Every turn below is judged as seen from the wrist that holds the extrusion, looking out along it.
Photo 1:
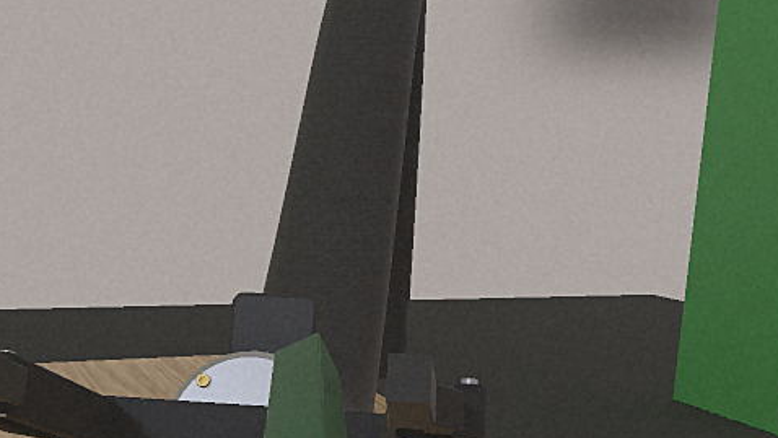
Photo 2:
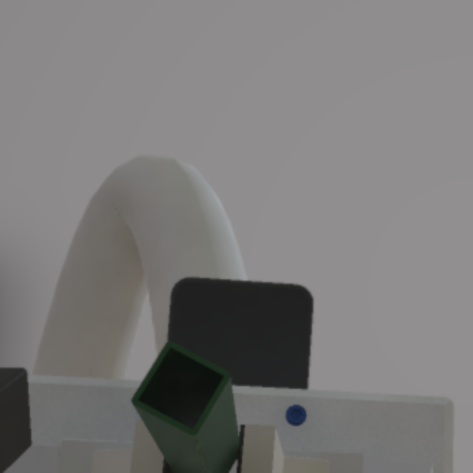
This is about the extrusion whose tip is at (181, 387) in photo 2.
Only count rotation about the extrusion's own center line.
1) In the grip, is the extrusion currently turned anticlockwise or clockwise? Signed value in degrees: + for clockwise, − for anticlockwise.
-25
